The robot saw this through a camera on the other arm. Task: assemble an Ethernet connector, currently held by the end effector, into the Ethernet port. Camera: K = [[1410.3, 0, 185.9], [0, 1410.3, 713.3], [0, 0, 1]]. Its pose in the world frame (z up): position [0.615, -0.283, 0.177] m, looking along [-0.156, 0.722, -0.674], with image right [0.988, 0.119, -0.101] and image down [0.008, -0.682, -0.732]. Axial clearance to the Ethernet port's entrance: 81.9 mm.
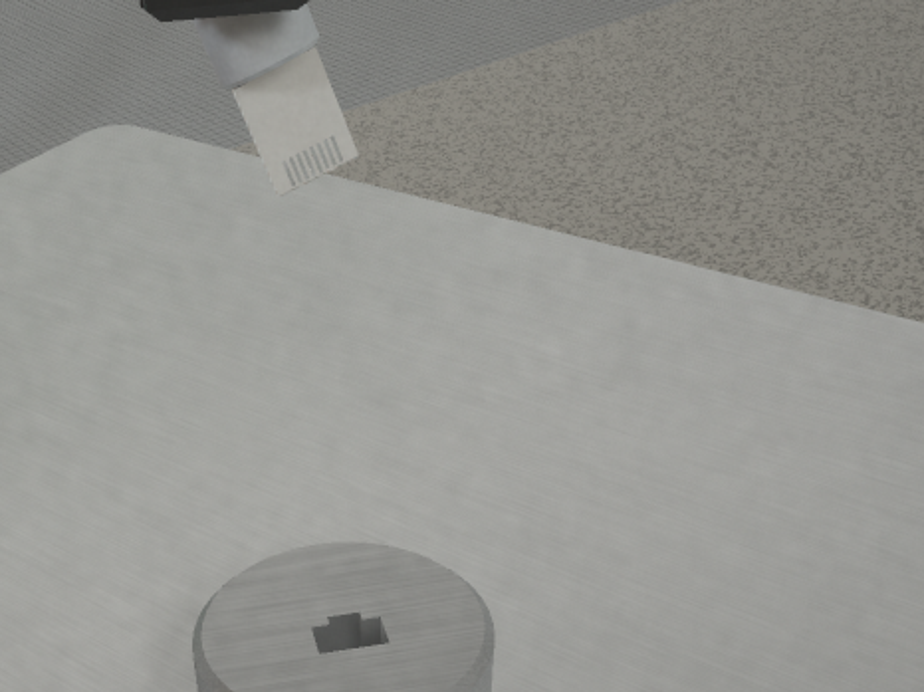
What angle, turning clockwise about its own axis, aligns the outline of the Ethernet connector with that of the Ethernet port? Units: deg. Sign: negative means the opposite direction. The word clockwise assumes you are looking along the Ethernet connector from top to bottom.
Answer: 0.0
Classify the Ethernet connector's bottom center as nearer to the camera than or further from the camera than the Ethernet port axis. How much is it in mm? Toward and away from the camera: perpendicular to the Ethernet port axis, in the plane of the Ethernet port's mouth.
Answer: nearer, 0.6 mm
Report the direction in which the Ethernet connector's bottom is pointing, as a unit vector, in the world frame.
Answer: [0.37, -0.17, -0.91]
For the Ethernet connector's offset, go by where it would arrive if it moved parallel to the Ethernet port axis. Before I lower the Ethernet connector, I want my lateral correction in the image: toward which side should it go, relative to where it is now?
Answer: The right.
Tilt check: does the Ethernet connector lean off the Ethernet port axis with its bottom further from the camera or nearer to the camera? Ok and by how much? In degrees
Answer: nearer, 11.9°
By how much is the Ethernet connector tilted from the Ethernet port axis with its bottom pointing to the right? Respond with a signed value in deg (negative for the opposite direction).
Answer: +20.8
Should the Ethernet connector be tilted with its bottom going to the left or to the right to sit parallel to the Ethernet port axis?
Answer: left
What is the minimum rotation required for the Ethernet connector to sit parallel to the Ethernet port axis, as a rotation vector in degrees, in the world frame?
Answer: [10, 22, 0]
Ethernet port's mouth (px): (350, 635)
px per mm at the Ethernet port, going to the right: 5.8
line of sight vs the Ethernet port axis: 50.2°
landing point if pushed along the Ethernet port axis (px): (334, 638)
